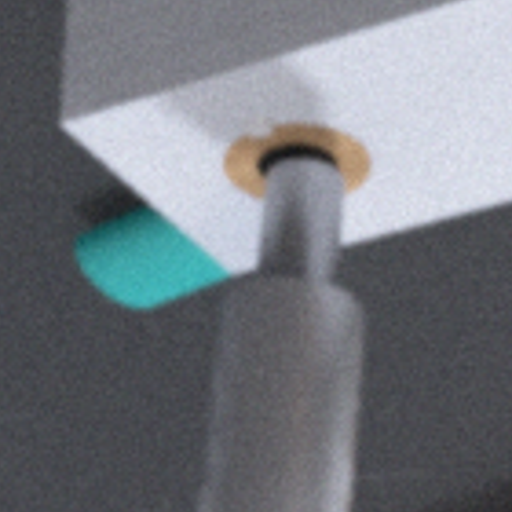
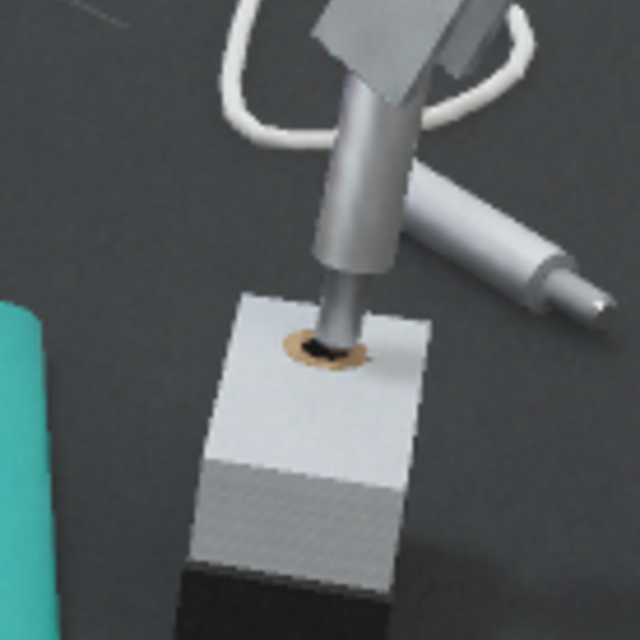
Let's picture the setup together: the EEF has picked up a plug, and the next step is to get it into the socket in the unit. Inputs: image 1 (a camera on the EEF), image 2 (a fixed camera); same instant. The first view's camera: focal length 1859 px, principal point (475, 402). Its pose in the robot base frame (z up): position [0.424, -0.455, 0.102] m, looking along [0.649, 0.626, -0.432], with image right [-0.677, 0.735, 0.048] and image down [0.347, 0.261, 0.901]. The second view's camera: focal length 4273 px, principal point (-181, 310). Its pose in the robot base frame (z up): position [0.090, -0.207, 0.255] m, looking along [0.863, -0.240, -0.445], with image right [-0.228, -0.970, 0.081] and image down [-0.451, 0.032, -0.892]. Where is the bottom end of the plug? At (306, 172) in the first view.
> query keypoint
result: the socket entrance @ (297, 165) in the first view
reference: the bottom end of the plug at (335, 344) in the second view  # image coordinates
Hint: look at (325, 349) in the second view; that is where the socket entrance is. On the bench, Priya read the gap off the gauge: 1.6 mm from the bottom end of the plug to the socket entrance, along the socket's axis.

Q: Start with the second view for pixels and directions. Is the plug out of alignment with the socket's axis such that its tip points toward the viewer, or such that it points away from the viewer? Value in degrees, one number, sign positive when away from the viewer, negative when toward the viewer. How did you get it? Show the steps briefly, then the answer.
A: If it were straight, the plug would be seen about 64° from end-on
It's seen about 69° from end-on
Its tail end leans 69 - 64 = 5° away from the viewer, so its tip points toward the viewer
=> -5
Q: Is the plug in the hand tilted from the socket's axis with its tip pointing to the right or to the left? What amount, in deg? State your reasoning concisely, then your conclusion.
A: Tip at (335, 344)
30 mm back along its center line: (382, 107)
If it were straight, that would be at (370, 112)
The difference has a component of 11.1 px to the right
At about 8.73 px/mm, that's 11.1 / 8.73 = 1.3 mm
Its tail end leans asin(1.3 / 30) = 2° that way, so its tip points to the left
=> 2 degrees left
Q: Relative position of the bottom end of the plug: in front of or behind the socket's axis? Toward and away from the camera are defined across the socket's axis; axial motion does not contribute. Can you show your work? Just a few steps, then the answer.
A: The second view: tip at (335, 344), socket at (325, 349)
The first view: tip at (306, 172), socket at (297, 165)
Let g be the gap along the axis, d the offset away from the second view's camera, and s the offset to the right in the second view
s ≈ 1.1 mm
In the second view it looks 0.8 mm out along the axis: 0.9 g + 0.44 d = 0.8
In the first view it looks 0.6 mm across the axis (right is positive): -0.88 d - 0.48 s = 0.6
Solving: g = 1.5 mm, d = -1.3 mm
=> in front
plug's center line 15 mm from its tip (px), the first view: (288, 365)
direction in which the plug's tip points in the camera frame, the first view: [0.04, -0.90, 0.44]
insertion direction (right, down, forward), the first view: [-0.05, -0.90, 0.43]
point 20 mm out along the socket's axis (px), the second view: (348, 197)
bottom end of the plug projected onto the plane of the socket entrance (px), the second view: (333, 356)
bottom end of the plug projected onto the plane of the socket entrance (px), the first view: (306, 153)
